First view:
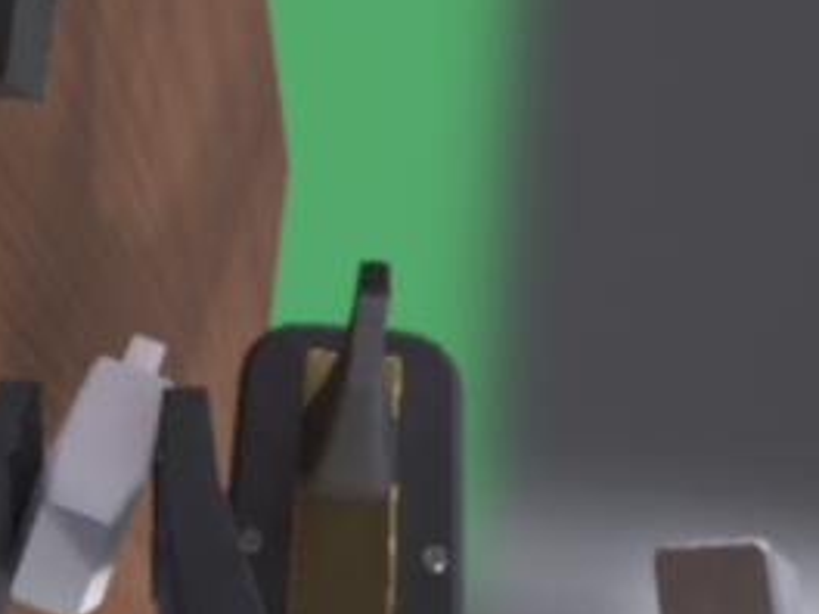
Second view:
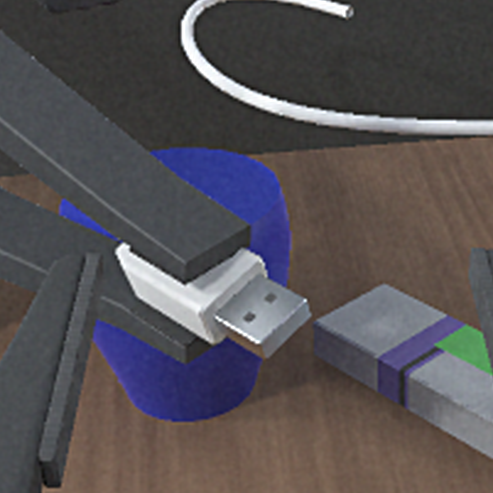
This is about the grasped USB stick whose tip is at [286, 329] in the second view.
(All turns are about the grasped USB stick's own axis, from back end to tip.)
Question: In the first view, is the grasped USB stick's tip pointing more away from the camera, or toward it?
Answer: away
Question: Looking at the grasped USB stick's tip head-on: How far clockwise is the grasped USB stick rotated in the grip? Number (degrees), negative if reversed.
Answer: -18
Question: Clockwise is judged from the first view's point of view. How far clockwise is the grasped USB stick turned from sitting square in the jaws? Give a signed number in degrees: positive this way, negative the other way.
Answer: 18
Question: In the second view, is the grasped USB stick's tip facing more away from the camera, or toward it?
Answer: toward
